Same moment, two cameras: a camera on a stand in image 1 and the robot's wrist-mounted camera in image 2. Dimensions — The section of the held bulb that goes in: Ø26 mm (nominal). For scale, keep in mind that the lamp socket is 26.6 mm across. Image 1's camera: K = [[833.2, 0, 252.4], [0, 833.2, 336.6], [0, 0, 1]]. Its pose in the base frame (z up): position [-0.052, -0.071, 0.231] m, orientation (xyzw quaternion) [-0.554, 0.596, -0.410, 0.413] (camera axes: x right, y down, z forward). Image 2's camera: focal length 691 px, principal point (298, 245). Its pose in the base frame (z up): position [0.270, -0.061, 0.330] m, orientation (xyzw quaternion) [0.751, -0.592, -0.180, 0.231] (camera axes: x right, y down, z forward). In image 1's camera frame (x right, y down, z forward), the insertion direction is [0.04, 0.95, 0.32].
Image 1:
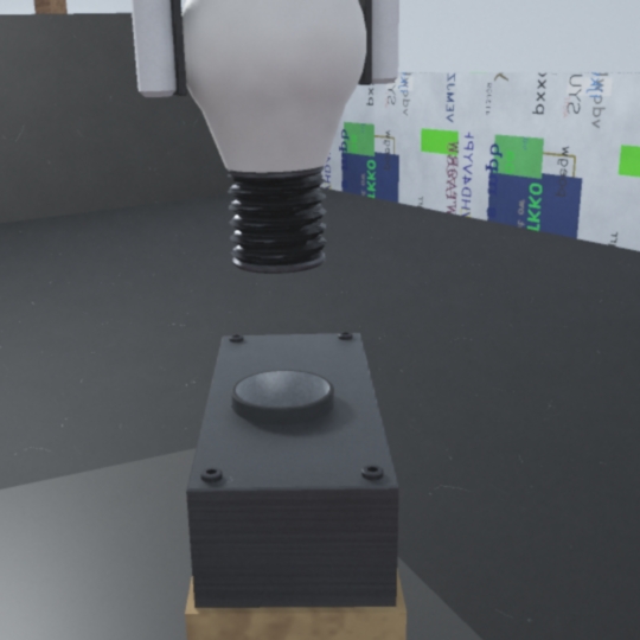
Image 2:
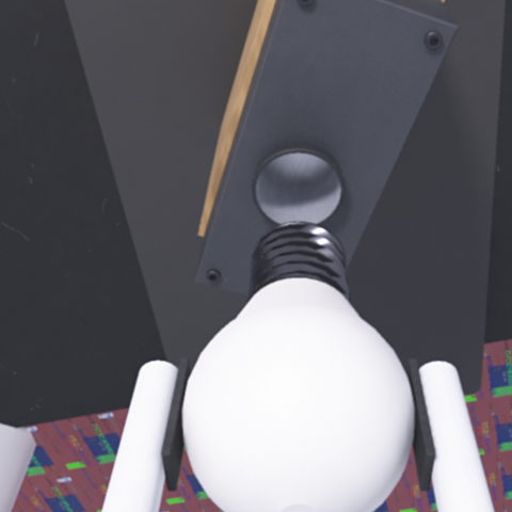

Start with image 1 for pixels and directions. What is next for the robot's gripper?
It's lined up and straight, so push it straight in.
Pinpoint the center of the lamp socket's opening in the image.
(282, 387)
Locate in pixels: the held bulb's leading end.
(279, 262)
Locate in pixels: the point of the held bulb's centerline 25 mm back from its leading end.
(275, 168)
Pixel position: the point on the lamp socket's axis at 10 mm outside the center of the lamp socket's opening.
(281, 354)
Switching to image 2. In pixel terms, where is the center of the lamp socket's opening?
(298, 191)
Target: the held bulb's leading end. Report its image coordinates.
(298, 259)
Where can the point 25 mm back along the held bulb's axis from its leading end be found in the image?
(298, 319)
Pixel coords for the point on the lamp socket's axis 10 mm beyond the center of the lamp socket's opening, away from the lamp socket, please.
(298, 207)
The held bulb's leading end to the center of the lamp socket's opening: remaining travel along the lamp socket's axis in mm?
36.6 mm
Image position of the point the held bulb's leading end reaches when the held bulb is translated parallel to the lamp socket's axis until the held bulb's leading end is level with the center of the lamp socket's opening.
(298, 191)
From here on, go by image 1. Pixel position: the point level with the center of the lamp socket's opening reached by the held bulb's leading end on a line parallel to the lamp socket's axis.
(282, 388)
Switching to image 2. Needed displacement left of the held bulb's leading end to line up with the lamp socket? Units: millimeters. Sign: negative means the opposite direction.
0.0
